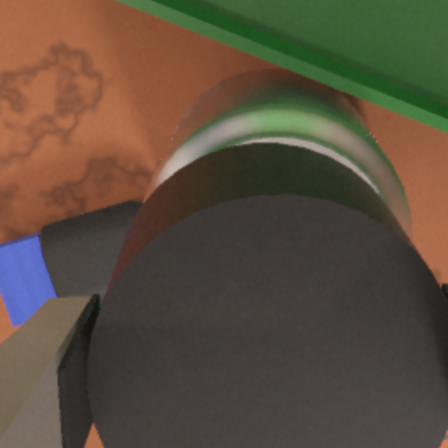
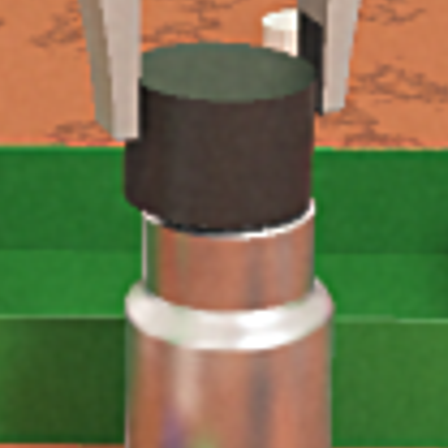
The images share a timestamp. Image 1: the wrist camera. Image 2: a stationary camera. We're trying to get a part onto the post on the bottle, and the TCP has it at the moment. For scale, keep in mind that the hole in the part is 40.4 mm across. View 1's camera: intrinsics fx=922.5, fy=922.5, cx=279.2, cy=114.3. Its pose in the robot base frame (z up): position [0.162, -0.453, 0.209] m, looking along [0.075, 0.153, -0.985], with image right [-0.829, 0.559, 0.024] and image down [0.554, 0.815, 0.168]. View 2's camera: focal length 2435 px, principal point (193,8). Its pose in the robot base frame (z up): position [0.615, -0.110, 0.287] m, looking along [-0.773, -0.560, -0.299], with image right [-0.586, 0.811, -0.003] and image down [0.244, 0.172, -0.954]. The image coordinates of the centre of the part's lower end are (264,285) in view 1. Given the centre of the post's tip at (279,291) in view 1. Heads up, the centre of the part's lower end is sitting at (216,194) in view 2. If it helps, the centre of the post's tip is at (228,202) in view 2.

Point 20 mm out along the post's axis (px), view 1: (283,346)
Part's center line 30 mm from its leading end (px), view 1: (276,376)
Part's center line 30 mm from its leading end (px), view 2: (221,70)
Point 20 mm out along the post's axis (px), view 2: (228,120)
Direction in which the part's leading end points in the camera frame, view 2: [-0.03, 0.96, 0.28]
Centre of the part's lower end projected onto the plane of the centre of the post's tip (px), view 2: (216,201)
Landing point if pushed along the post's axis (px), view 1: (264,281)
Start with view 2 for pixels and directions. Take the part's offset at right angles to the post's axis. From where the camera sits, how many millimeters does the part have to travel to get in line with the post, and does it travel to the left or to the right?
2.7 mm, to the right
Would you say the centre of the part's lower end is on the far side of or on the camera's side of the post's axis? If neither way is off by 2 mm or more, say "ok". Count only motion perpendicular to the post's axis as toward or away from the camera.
ok
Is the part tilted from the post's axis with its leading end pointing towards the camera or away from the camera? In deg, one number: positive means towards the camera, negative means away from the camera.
1
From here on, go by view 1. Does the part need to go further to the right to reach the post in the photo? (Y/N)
Y
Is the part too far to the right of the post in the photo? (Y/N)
N
